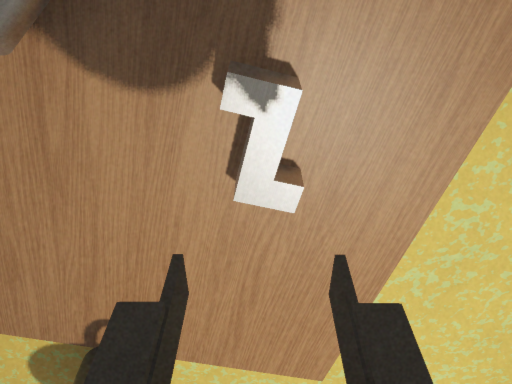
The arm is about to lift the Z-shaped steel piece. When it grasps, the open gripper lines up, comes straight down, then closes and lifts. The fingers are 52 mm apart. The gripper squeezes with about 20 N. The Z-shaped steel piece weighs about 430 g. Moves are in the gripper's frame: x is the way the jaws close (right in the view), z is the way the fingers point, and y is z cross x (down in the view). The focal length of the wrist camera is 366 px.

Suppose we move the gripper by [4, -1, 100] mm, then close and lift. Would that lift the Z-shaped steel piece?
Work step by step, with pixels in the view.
Open fingertips: [221, 146] and [310, 146]
Their height above the table: 18 mm
Way in: clear.
The fingers overlap it by 5 mm from their tips.
Width at the pads: 24 mm
Once gripped, the pads press on it head-on.
Weight: about 430 g
Center of mass: [264, 141], 0 mm horizontally from the middle of where it's gripped
The pads can hold that.
Answer: Yes.

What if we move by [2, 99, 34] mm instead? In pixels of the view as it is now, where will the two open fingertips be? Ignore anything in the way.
[217, 349] and [305, 349]

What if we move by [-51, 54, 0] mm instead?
[85, 358] and [202, 359]

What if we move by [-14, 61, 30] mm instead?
[182, 313] and [281, 313]

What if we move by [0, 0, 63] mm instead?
[207, 180] and [310, 180]

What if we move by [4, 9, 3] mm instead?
[200, 283] and [337, 283]

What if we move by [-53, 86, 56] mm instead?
[131, 303] and [215, 303]

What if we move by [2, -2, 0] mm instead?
[192, 268] and [338, 268]

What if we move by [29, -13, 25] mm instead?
[266, 202] and [398, 202]
